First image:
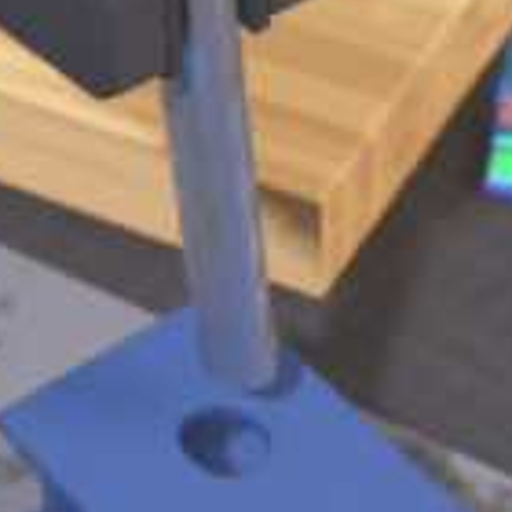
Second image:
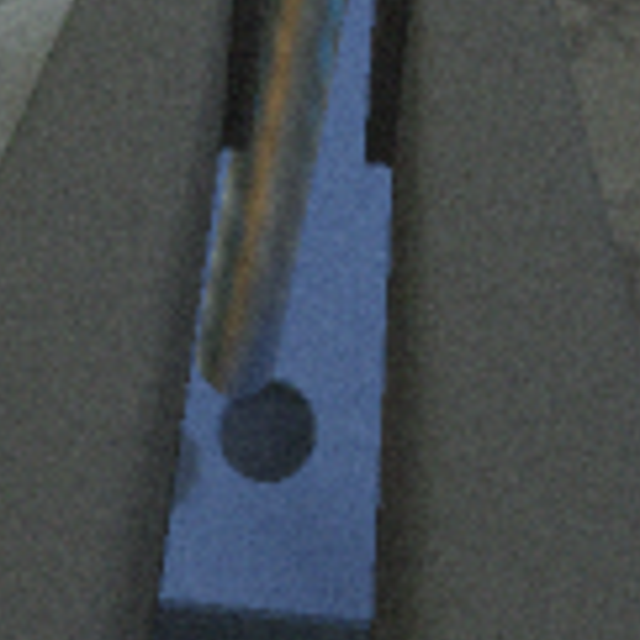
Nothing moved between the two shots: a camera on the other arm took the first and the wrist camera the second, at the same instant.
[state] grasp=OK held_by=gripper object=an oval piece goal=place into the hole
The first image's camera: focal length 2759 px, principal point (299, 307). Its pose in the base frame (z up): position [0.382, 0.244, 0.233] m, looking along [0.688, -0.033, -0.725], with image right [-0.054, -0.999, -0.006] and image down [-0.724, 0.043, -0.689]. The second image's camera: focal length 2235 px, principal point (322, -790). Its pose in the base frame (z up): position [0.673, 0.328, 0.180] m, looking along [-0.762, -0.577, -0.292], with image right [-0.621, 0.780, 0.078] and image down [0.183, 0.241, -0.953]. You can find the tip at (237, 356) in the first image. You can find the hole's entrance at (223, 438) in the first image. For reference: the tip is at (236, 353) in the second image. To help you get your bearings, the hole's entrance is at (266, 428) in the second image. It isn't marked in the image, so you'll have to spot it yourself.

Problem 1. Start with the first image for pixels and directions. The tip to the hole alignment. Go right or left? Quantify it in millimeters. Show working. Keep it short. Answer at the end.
Tip at (237, 356), hole at (223, 438)
Gap along the axis ≈ 8.6 mm
Pushed straight in, it lands at (239, 416)
Its miss has a component of 16.5 px right
Scale that way ≈ 10.39 px/mm
Offset = 16.5 / 10.39 = 1.6 mm
Final answer: left, 1.6 mm
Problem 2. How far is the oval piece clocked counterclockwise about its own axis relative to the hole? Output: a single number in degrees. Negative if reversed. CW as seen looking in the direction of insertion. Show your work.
Across its tip, its midline runs from (209, 374) to (264, 338)
Matched to the hole, that would run from (209, 374) to (264, 338)
So it's rolled about 0°
Final answer: 0
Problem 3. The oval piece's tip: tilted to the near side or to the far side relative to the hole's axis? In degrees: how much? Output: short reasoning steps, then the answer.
Tip at (237, 356)
30 mm back along its center line: (208, 137)
If it were straight, that would be at (229, 122)
The difference has a component of 13.3 px to the near side
At about 7.88 px/mm, that's 13.3 / 7.88 = 1.7 mm
Its back end leans asin(1.7 / 30) = 3° that way, so its tip points to the far side
Final answer: far side, 3°
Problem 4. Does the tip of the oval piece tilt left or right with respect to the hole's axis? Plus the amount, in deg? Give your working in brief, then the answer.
Tip at (237, 356)
30 mm back along its center line: (208, 137)
If it were straight, that would be at (229, 122)
The difference has a component of 21.3 px left
At about 11.59 px/mm, that's 21.3 / 11.59 = 1.8 mm
Its back end leans asin(1.8 / 30) = 3° that way, so its tip points right
Final answer: right, 3°
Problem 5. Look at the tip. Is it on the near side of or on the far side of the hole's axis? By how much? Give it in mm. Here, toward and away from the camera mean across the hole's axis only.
far side, 2.8 mm
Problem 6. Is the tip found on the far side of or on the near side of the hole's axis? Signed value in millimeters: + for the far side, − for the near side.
2.8
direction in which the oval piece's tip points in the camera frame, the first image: [0.06, 0.64, 0.76]
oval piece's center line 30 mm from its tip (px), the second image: (295, 39)
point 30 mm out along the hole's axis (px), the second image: (294, 123)
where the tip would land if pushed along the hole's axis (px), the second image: (229, 437)
